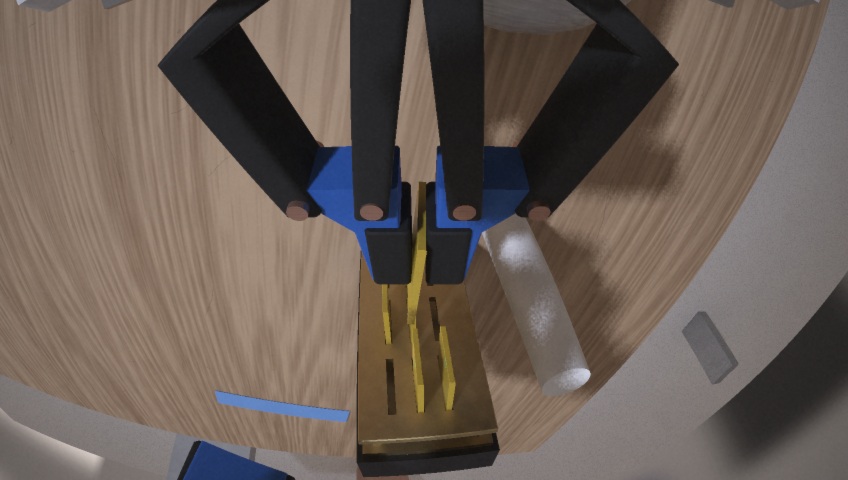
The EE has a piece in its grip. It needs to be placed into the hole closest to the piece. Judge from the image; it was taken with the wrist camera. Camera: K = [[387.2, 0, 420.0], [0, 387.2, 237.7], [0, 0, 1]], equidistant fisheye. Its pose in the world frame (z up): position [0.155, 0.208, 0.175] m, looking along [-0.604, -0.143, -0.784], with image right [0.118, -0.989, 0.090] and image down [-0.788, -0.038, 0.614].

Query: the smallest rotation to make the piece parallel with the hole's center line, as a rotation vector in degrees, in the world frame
[-1, 9, 5]

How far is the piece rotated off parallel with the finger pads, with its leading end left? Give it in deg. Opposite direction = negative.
6

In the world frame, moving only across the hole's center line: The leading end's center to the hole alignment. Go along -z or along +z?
+z

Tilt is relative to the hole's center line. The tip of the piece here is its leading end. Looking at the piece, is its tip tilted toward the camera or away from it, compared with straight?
away

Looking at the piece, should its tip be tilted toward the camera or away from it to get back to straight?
toward

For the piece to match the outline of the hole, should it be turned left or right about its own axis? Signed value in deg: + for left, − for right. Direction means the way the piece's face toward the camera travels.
-5

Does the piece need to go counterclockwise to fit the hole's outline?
Yes

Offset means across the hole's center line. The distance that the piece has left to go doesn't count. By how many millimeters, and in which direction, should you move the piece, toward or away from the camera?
6.3 mm toward the camera

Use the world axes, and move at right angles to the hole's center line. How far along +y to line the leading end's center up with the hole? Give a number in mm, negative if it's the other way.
9.0

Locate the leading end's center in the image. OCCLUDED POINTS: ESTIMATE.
[411, 290]

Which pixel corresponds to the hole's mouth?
[390, 385]

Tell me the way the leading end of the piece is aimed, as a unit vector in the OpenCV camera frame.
[-0.10, 0.68, 0.73]

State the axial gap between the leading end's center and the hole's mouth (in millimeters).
44.8
